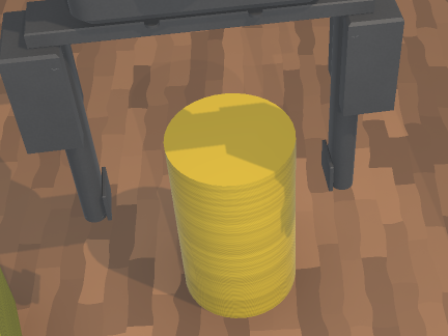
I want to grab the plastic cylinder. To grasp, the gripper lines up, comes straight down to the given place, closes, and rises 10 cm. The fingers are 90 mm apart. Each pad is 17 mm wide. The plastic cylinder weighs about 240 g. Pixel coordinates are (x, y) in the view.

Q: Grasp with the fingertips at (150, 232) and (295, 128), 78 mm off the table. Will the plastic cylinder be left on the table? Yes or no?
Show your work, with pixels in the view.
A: Way in: clear.
The fingers overlap it by 22 mm from their tips.
Width at the pads: 58 mm
Once gripped, the pads press on it head-on.
Weight: about 240 g
Center of mass: (235, 210), 1 mm horizontally from the middle of where it's gripped
The pads can hold that.
Answer: No
